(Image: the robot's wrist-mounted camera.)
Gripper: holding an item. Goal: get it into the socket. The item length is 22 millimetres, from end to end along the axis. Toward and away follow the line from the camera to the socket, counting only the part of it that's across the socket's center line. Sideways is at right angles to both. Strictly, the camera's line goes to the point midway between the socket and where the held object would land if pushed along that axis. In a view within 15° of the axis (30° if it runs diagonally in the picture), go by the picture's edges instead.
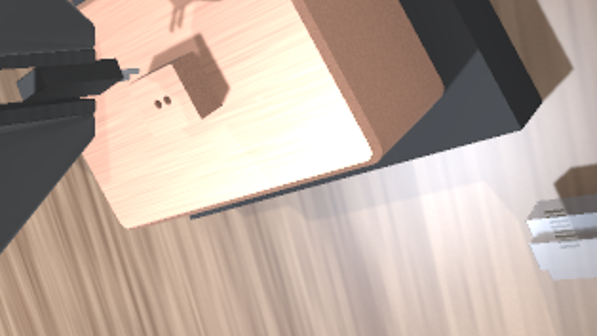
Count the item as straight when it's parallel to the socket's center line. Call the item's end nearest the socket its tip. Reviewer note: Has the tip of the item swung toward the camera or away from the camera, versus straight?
The tip has swung 11.9° away from the camera.
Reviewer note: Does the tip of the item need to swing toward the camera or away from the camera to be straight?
The tip needs to swing 11.9° toward the camera.
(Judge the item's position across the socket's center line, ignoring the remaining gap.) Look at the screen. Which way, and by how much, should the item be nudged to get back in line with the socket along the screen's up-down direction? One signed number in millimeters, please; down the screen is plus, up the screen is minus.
+6.6 mm
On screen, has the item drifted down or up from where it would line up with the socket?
Up
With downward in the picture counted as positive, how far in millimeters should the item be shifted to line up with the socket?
+6.6 mm
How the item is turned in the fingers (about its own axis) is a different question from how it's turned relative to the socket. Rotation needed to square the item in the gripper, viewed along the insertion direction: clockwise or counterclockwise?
Clockwise
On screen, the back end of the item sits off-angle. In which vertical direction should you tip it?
Down
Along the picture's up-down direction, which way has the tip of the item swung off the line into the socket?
Downward
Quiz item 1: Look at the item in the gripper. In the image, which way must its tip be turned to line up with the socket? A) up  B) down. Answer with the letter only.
A
